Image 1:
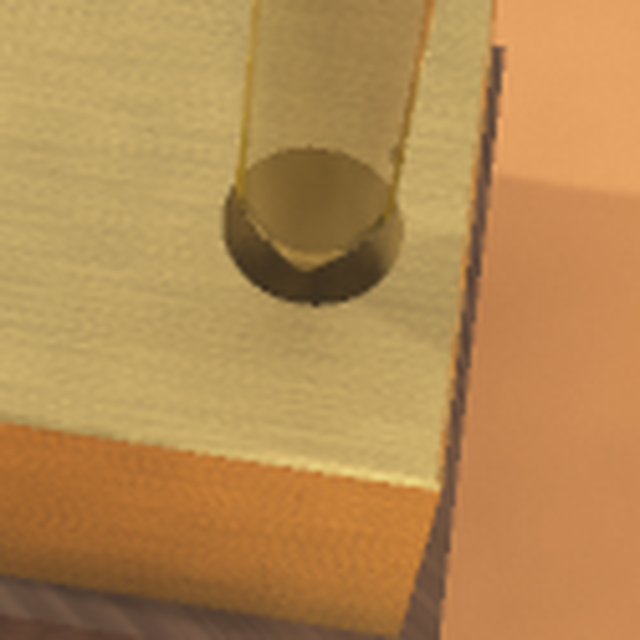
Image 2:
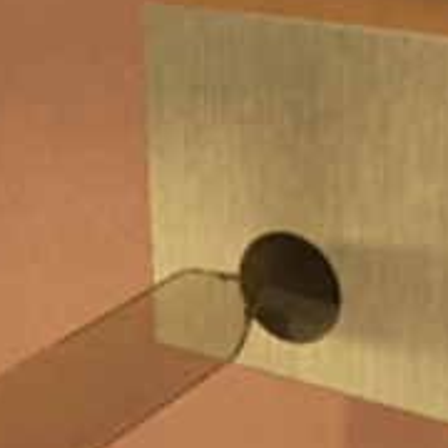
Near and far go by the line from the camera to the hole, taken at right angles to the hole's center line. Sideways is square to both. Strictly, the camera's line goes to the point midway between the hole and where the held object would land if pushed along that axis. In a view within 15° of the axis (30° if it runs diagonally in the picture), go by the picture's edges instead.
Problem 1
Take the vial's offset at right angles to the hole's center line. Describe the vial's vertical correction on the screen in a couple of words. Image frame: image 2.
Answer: Move it down
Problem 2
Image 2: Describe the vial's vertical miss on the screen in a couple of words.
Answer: Too far up
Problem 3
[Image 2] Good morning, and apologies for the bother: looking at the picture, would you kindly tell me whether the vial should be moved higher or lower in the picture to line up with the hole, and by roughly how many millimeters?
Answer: Lower, by 3.3 mm
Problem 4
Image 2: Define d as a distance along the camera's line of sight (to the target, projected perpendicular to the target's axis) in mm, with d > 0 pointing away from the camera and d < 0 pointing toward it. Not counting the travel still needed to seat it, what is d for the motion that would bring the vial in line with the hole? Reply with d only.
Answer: -3.7
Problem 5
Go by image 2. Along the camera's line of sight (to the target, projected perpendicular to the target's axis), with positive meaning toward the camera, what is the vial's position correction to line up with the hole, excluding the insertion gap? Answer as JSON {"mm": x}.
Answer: {"mm": 3.7}
